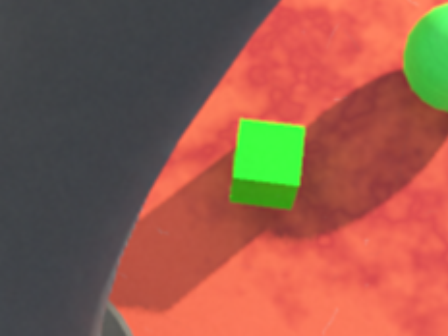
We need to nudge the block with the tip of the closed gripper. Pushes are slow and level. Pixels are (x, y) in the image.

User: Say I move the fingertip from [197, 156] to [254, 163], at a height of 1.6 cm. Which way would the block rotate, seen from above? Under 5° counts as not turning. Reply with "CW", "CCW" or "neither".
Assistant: neither
